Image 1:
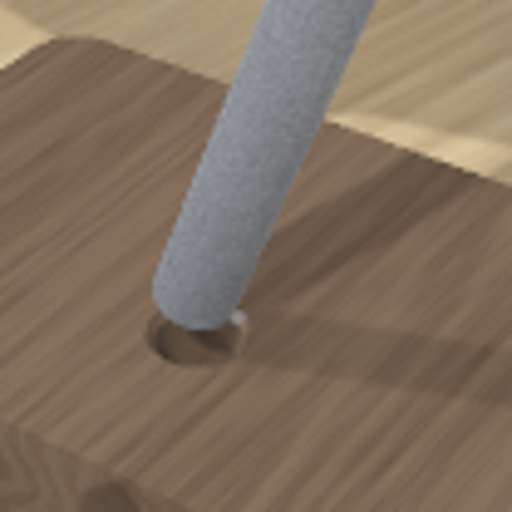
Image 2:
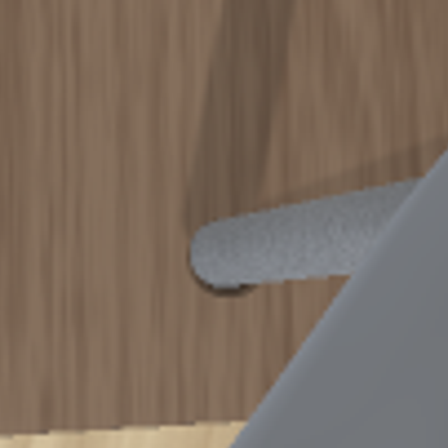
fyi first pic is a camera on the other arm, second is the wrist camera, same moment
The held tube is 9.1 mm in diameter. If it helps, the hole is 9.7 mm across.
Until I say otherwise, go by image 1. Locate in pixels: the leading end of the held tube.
(194, 294)

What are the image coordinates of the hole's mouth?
(199, 333)

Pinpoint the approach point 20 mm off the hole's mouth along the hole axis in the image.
(199, 176)

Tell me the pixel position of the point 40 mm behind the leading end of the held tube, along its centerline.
(306, 33)

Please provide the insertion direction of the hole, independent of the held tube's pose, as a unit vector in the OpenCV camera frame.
[0.01, 0.78, 0.62]

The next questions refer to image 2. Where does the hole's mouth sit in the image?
(229, 257)

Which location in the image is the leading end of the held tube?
(223, 253)

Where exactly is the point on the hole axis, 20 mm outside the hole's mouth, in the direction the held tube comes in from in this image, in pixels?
(223, 239)

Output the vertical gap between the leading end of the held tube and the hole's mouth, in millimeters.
5 mm

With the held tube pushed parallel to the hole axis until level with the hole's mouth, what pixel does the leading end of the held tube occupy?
(224, 257)

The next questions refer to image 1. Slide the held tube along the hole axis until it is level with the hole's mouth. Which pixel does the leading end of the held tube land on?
(194, 330)

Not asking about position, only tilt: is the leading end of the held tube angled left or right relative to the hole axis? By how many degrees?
left, 15°

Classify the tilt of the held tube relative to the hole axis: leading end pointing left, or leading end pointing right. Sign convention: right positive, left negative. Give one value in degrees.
-15

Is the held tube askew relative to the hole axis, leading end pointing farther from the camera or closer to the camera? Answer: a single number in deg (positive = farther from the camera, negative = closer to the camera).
15

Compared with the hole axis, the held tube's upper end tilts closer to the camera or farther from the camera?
closer
